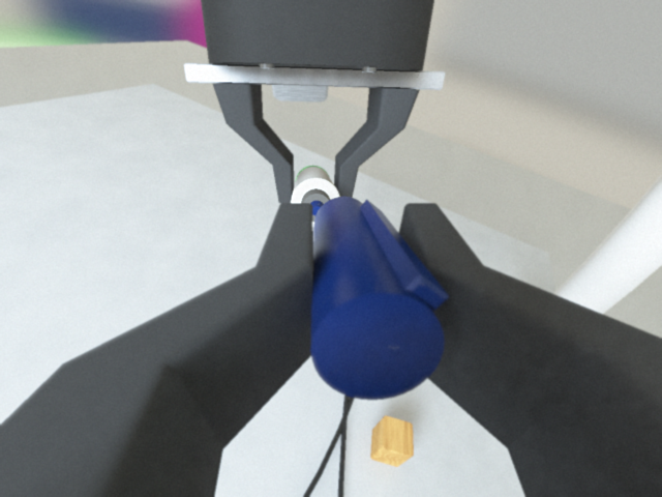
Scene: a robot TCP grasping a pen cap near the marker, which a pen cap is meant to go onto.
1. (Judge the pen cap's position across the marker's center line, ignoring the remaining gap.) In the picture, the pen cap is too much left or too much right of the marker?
Too much right

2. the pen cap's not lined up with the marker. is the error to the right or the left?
to the right

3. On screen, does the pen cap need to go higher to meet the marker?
No

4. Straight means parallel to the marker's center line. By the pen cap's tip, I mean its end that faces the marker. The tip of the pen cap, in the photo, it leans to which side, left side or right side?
right

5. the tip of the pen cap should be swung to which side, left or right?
left

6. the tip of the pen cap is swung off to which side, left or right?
right

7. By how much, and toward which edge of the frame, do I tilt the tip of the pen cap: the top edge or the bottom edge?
2° toward the bottom edge

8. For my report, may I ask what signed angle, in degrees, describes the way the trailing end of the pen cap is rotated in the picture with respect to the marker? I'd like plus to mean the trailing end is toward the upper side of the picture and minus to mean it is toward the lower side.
-2°

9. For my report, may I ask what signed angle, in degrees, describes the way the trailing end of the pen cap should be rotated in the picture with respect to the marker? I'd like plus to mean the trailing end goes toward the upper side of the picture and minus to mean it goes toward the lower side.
+2°
